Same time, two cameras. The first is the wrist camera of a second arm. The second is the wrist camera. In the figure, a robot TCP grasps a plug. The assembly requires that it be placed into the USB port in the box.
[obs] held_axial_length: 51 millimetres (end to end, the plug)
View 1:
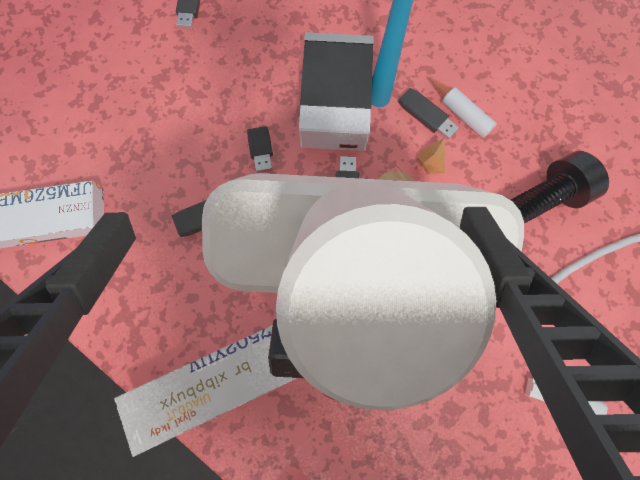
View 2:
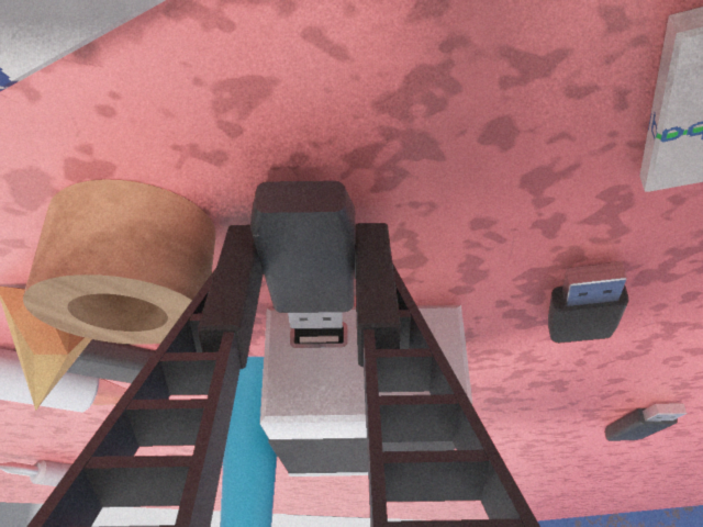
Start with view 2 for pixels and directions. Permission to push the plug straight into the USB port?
Yes. It's lined up and straight, so guide it straight in.
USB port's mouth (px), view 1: (348, 146)
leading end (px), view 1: (348, 157)
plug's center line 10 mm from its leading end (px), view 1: (347, 170)
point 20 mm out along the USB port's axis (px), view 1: (347, 170)
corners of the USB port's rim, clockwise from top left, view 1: (340, 144), (357, 145), (356, 148), (340, 147)
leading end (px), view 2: (316, 319)
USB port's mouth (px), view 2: (318, 334)
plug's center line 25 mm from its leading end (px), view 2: (310, 270)
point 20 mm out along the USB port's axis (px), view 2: (314, 301)
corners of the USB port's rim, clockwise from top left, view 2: (294, 326), (343, 325), (343, 343), (293, 344)
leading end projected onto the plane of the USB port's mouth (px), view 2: (318, 334)
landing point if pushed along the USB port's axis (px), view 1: (348, 146)
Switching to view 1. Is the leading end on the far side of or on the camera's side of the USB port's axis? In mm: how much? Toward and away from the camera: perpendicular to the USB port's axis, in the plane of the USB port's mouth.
0.1 mm to the far side
